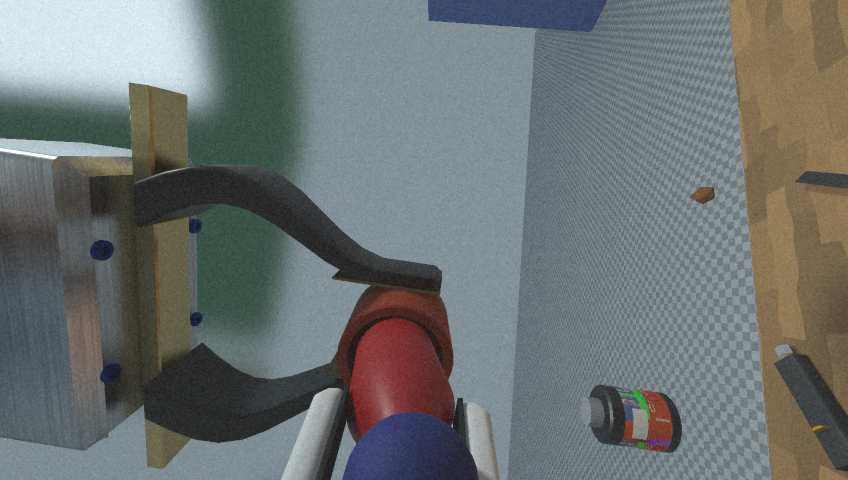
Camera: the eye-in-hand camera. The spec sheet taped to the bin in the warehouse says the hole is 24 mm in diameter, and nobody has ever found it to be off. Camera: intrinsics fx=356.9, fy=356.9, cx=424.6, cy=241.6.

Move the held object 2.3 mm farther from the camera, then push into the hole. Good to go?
No. Swing the held object's rear end 5 degrees left and 11 degrees farther from the camera, pivoting on its leading end. Then make that move, and push it straight in.

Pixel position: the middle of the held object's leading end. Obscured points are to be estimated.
[395, 356]

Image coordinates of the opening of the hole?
[395, 360]

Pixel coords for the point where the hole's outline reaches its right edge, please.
[442, 366]

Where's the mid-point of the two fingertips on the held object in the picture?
[402, 404]

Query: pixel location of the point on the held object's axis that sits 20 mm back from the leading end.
[399, 396]

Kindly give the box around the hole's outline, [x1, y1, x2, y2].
[347, 315, 443, 402]

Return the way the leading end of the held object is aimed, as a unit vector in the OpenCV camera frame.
[-0.13, -0.06, 0.99]

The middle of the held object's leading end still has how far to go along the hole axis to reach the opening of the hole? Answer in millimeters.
2.0 mm

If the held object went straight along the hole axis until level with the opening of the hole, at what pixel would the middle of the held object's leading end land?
[395, 351]

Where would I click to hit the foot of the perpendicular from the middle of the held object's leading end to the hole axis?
[394, 364]
